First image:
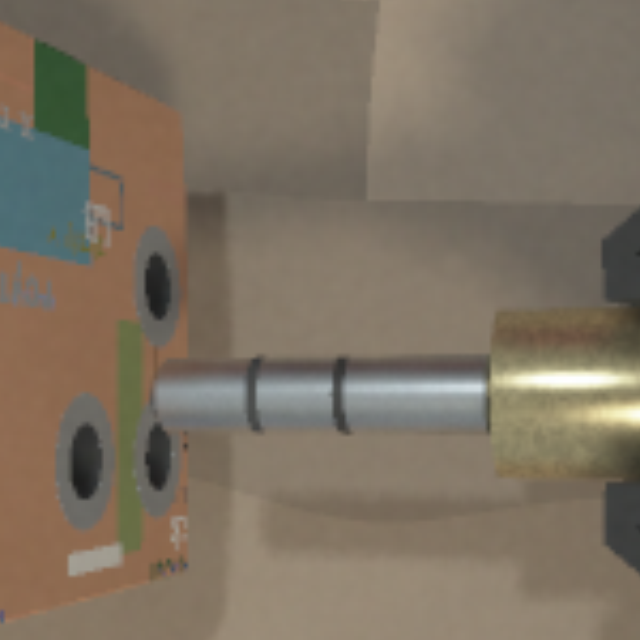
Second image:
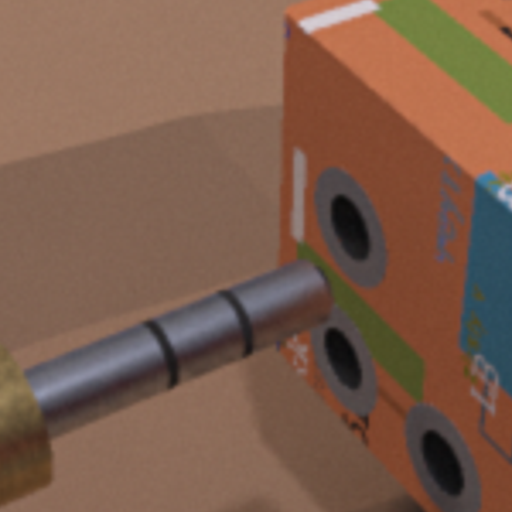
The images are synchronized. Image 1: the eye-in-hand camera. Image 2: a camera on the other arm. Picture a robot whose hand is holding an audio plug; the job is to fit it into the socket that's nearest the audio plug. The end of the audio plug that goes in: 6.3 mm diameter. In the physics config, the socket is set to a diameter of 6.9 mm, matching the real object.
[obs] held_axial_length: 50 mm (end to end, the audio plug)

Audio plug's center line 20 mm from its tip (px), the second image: (124, 368)

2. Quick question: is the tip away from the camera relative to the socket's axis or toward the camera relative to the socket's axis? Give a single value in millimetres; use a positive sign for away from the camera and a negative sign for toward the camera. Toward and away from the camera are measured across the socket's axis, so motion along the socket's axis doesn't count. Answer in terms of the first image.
0
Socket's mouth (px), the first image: (85, 461)
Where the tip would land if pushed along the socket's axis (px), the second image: (385, 260)
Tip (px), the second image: (320, 287)
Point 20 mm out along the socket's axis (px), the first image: (299, 465)
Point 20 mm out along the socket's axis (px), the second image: (165, 301)
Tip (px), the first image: (159, 395)
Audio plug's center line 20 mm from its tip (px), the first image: (382, 394)
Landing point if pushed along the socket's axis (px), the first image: (85, 396)
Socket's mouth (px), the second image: (350, 227)

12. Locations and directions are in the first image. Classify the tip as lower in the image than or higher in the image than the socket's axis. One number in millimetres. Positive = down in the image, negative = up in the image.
-6

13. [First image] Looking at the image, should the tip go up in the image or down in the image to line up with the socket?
Down
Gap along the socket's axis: 7 mm
